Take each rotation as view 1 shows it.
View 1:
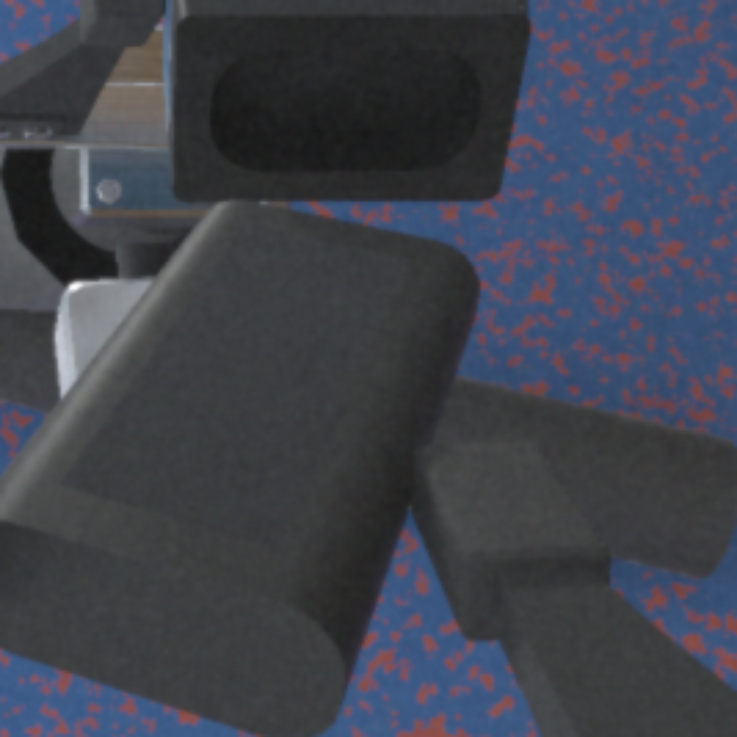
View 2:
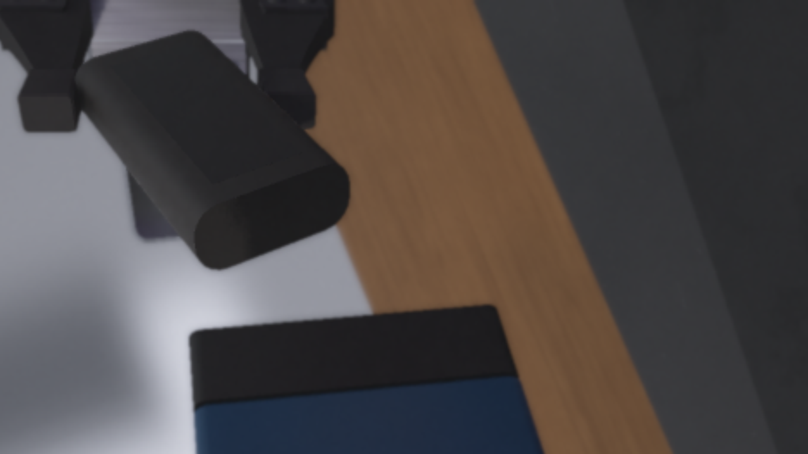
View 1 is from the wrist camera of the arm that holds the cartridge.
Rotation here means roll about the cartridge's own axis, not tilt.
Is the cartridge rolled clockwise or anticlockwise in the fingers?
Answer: Clockwise

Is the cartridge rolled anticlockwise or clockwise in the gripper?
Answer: Clockwise

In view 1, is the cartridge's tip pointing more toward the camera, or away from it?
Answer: Away
